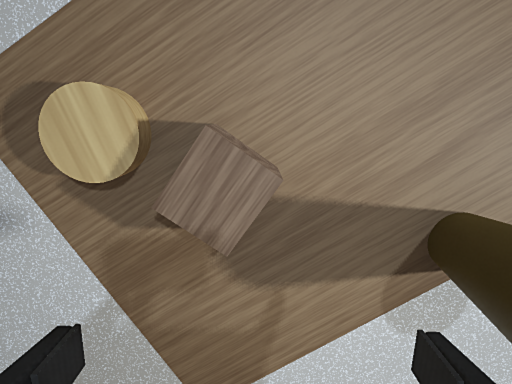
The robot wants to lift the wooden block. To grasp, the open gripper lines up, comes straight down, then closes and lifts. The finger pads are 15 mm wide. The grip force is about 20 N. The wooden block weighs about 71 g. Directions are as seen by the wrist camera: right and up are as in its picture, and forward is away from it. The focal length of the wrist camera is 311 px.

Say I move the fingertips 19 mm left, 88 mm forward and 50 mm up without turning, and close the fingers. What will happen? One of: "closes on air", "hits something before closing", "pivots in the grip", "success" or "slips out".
success

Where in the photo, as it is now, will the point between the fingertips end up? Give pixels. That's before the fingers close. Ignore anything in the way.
(219, 186)

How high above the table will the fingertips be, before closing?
27 mm
